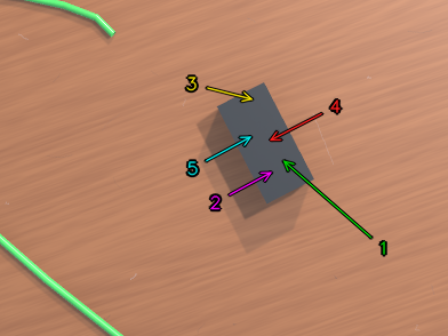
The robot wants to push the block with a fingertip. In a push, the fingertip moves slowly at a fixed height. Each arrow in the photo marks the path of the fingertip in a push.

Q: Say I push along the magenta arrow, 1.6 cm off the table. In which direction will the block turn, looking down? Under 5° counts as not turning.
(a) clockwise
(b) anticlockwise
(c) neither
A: b
